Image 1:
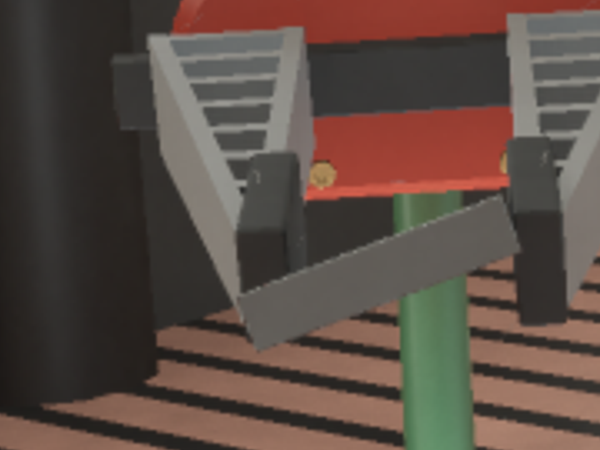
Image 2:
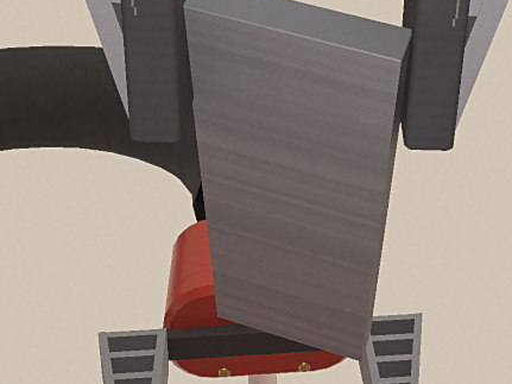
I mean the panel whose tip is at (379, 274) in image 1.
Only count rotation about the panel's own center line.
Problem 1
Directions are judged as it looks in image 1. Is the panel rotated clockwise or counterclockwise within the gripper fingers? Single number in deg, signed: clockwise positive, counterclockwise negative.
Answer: -17
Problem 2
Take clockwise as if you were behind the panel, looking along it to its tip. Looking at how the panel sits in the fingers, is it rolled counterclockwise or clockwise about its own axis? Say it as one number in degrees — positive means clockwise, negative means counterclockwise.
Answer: +17
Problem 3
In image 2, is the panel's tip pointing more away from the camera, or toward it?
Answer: away
